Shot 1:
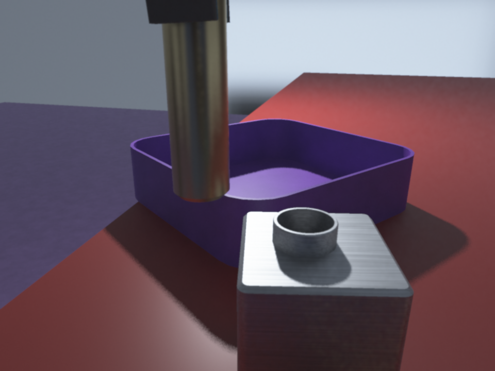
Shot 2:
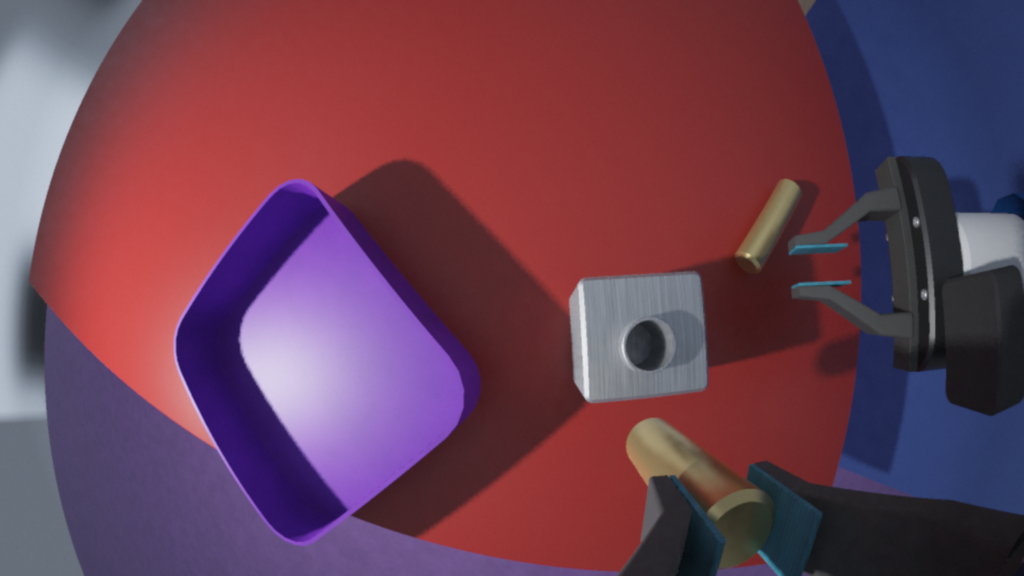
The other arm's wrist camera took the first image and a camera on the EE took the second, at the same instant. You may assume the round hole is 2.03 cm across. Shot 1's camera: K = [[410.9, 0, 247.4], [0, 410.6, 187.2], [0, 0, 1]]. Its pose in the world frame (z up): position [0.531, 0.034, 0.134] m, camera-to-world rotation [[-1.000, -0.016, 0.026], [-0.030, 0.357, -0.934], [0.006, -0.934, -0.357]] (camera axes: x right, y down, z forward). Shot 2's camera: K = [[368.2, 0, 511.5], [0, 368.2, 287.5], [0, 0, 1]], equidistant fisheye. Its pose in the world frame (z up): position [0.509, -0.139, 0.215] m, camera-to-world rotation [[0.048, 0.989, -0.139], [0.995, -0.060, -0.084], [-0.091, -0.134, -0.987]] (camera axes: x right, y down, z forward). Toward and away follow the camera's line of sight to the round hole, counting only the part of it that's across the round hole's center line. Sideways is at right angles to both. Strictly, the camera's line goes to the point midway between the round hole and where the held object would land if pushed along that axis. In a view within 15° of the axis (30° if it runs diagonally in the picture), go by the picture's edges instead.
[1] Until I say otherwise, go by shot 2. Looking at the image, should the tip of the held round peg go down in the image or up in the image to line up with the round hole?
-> Up
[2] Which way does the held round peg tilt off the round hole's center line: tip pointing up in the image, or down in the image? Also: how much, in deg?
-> Up, 1 deg
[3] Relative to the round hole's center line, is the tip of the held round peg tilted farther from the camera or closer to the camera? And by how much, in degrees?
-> 0 deg
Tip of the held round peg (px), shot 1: [202, 193]
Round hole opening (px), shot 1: [305, 220]
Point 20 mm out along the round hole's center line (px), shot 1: [308, 166]
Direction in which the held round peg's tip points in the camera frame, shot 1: [0.00, 0.94, 0.35]
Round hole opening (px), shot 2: [650, 345]
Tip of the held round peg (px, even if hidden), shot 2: [650, 441]
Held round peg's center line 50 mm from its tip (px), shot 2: [698, 492]
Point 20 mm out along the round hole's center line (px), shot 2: [666, 346]
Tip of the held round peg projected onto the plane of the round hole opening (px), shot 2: [645, 436]
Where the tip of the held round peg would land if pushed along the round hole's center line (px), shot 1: [202, 214]
